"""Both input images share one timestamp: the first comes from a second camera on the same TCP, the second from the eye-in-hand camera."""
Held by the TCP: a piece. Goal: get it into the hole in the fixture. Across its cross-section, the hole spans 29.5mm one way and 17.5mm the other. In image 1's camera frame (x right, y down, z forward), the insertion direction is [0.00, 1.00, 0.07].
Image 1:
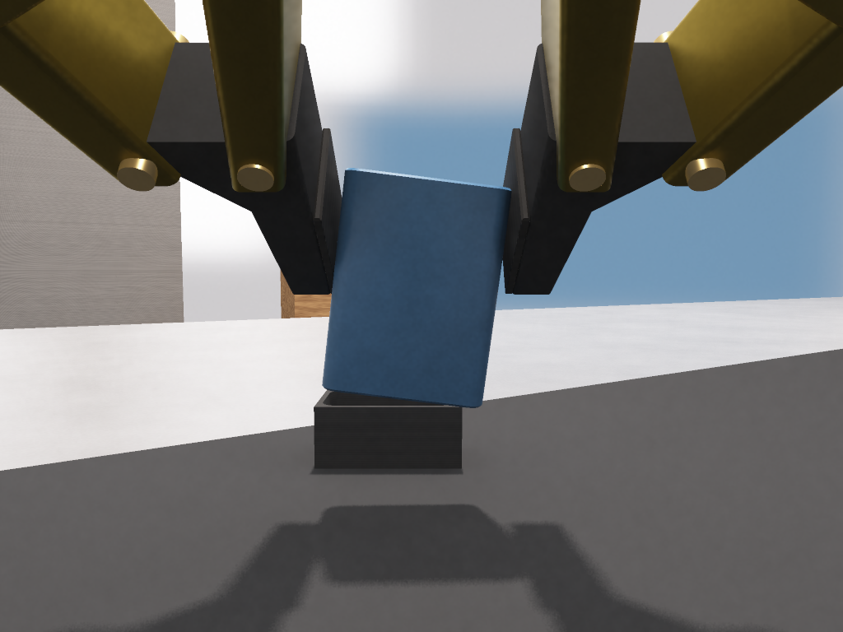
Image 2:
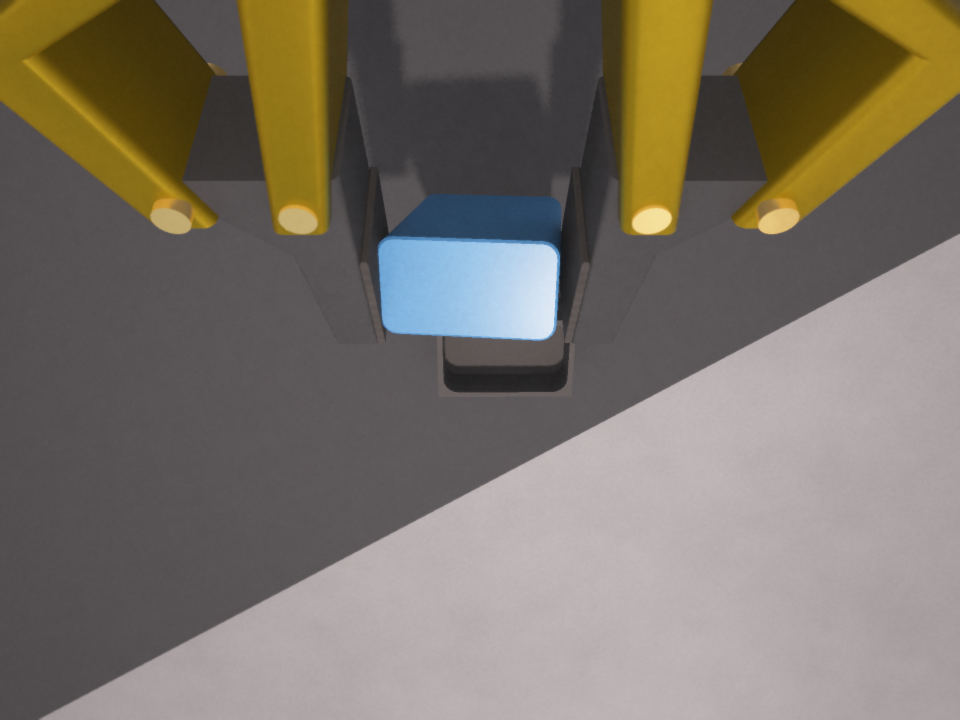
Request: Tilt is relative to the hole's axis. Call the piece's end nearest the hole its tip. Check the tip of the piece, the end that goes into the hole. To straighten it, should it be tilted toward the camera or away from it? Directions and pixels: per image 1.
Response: Toward the camera
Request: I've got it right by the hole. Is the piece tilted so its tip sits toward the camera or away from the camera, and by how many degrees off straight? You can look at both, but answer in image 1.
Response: Tip away from the camera, 3°
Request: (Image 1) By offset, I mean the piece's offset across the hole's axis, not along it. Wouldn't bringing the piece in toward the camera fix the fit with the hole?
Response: No
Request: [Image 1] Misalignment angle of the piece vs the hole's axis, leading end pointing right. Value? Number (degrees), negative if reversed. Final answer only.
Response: -7
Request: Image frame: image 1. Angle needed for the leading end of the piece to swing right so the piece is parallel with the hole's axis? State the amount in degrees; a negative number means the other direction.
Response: +7
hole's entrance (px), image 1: [390, 397]
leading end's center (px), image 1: [403, 389]
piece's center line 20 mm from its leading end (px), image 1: [416, 278]
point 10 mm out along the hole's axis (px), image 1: [390, 354]
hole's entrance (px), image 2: [505, 359]
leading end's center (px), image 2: [491, 234]
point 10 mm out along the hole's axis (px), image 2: [507, 380]
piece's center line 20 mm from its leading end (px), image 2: [479, 260]
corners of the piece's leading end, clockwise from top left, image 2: [422, 193], [562, 196], [558, 274], [424, 269]
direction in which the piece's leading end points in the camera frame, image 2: [0.12, -0.41, 0.90]
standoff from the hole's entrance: 8 mm
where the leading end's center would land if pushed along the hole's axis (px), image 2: [490, 223]
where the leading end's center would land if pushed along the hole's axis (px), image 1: [403, 433]
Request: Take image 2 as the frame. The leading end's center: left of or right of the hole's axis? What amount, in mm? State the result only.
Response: 1 mm left
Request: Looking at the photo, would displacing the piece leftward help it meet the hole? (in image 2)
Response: No
